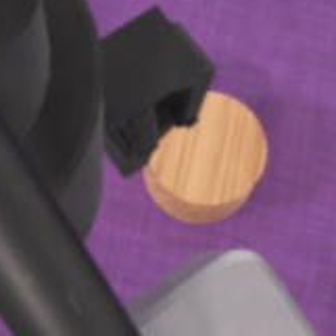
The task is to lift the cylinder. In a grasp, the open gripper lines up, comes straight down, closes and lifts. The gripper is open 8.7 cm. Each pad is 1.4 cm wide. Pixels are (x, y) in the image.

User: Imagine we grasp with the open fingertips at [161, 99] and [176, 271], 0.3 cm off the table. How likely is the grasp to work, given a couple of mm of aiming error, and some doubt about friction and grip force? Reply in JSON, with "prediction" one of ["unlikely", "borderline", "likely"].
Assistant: {"prediction": "borderline"}
